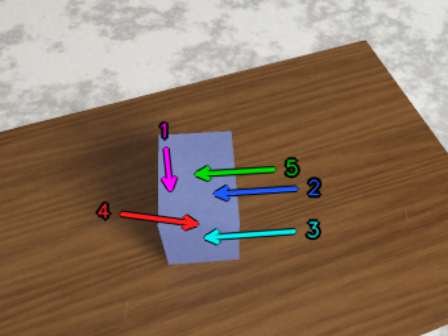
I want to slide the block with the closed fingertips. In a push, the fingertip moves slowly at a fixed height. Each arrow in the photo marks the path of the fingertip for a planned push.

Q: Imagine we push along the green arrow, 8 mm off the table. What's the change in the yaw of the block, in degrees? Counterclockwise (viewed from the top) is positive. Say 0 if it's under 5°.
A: 37
